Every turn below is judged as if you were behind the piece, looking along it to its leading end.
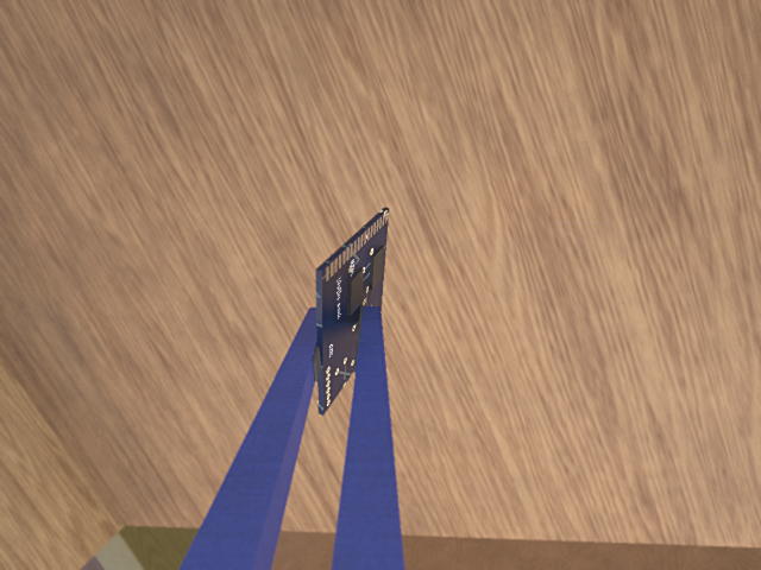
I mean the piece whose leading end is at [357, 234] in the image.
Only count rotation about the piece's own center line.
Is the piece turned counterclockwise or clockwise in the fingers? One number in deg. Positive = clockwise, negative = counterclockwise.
-22
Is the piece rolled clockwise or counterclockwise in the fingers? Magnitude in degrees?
counterclockwise, 22°
